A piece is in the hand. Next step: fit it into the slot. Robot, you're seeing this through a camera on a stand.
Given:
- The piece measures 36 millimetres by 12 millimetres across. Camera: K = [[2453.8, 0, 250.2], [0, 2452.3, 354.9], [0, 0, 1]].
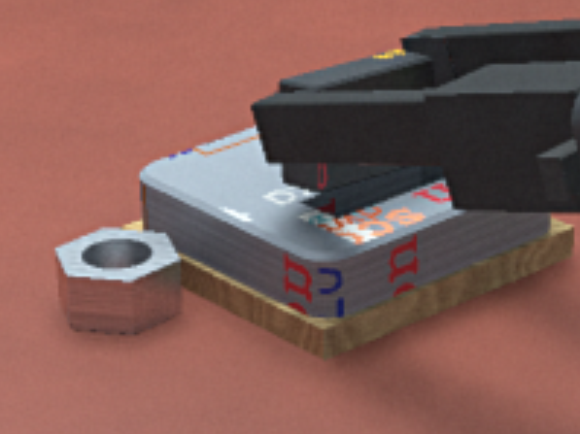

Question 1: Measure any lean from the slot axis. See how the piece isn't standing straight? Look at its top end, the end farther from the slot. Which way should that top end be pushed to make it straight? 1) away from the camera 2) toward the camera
2

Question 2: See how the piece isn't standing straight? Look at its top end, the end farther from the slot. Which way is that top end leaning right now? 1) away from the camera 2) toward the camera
1

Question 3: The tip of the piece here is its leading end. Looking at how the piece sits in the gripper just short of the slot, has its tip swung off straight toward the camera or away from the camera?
Its tip has swung 7° toward the camera.

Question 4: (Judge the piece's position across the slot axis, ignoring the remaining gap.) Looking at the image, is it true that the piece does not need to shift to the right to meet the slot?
No

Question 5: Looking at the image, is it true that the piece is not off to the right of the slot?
Yes

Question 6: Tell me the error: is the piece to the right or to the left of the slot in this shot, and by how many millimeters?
To the left, 4.6 millimeters
